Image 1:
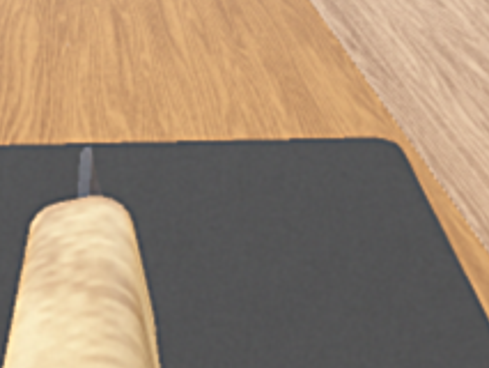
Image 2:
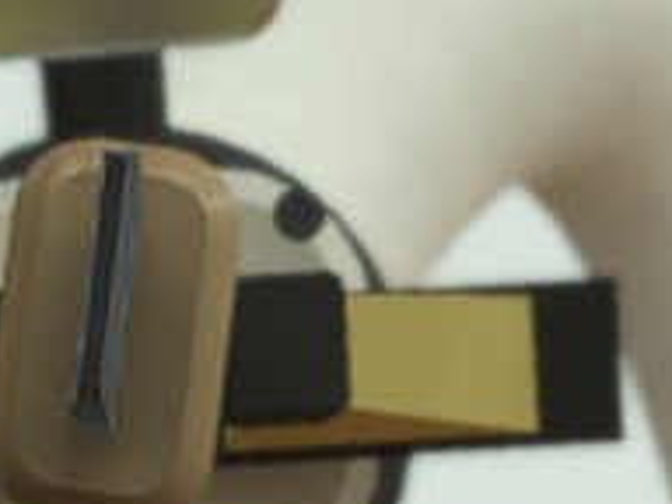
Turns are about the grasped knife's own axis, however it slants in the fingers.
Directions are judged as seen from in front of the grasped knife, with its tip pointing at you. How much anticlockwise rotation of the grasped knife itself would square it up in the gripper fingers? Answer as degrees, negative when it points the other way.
11
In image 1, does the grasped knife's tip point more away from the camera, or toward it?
Away
